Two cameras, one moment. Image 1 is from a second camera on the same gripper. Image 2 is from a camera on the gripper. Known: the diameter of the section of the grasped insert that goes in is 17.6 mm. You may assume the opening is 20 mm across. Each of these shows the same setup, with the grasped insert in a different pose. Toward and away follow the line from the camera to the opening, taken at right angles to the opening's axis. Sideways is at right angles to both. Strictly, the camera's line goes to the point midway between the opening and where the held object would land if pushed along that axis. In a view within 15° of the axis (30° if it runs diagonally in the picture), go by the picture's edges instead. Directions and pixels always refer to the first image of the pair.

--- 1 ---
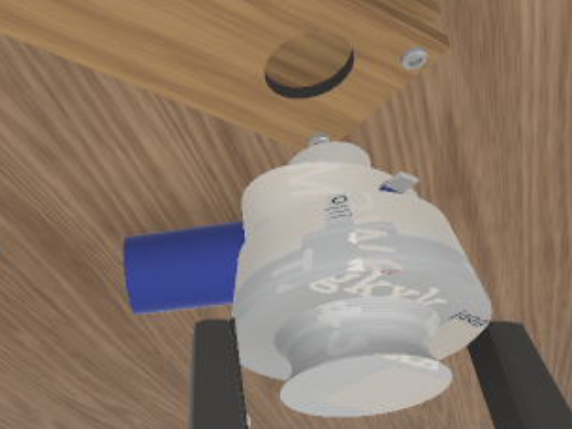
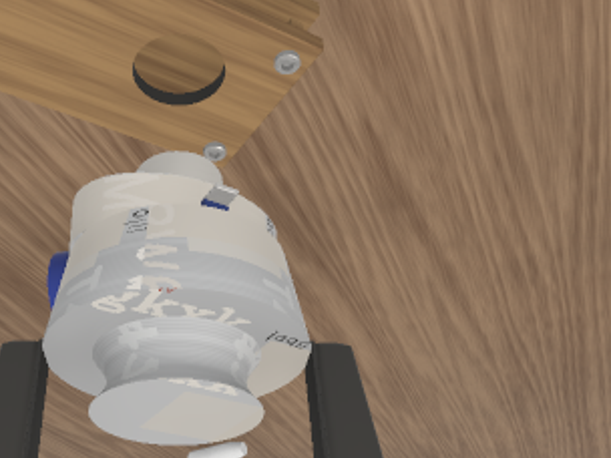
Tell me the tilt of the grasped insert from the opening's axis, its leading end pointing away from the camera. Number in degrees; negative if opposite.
0

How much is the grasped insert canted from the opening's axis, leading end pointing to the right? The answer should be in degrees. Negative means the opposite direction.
0

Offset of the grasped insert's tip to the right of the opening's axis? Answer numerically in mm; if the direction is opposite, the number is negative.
0.0

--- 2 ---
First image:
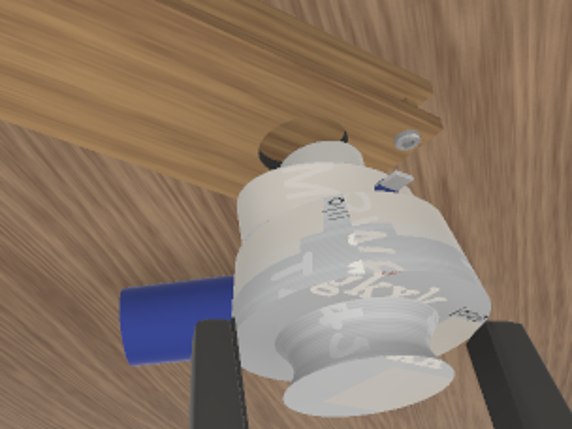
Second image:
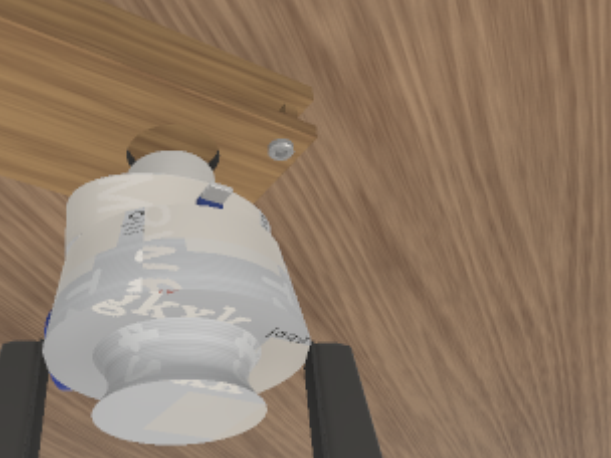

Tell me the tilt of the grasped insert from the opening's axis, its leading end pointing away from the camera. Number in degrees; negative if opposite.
-1

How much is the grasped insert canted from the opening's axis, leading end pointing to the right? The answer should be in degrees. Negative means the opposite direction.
-2

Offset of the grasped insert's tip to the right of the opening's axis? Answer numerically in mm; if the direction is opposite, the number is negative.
2.7

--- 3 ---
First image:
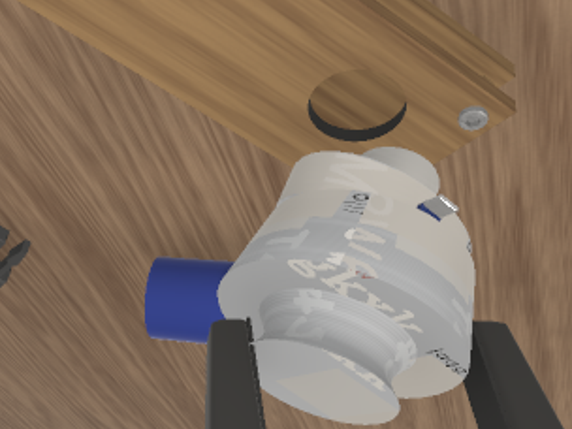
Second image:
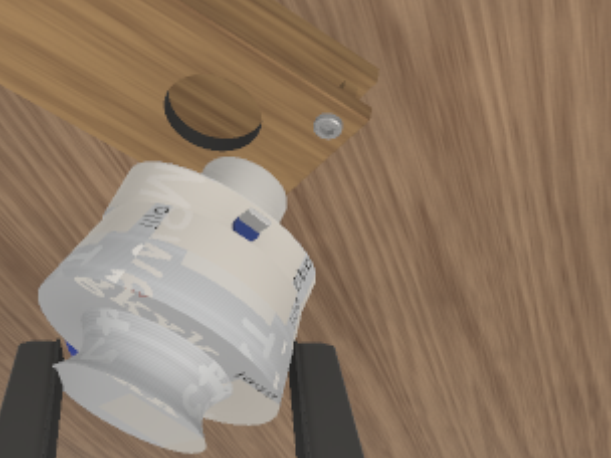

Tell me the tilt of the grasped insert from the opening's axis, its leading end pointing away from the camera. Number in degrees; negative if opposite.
-3

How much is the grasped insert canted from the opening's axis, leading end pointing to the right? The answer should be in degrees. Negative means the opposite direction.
12

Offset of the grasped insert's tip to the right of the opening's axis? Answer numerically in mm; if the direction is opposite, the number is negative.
9.0

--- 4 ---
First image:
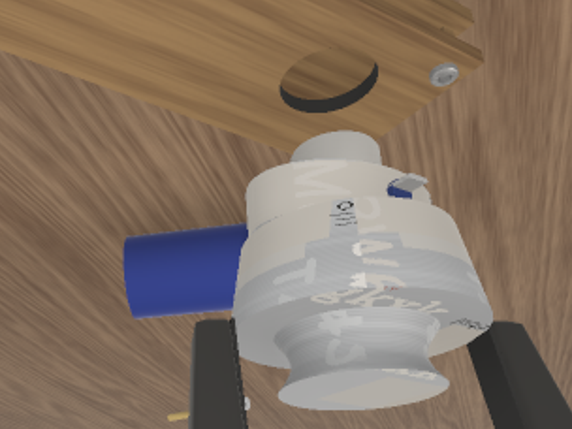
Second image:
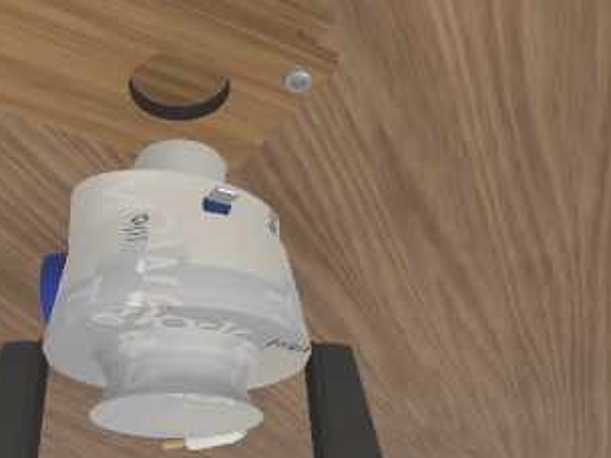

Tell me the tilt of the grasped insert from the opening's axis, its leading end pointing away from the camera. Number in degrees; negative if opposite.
-3

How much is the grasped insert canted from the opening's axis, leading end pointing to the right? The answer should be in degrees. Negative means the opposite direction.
1

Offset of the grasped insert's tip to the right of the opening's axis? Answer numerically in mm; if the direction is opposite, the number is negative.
-0.9

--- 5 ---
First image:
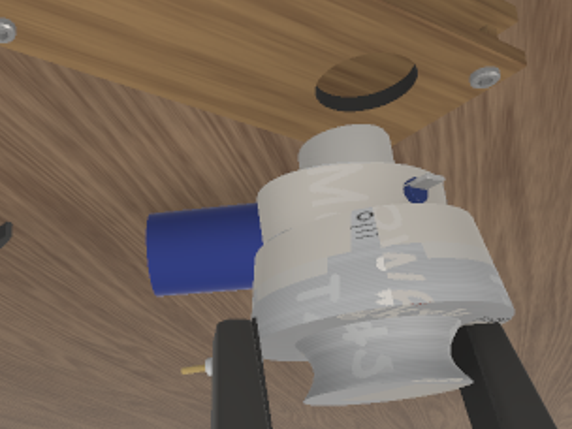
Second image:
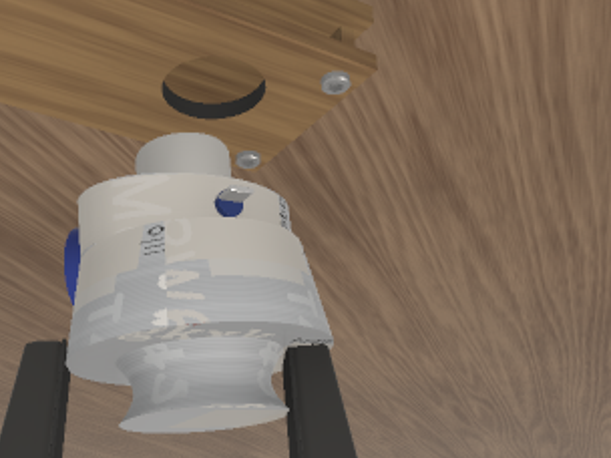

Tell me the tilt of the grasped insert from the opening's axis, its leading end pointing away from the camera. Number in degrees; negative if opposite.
-5

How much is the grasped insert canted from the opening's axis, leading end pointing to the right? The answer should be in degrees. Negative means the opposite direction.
-3

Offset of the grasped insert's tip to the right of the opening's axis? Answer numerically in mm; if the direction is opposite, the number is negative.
-5.6
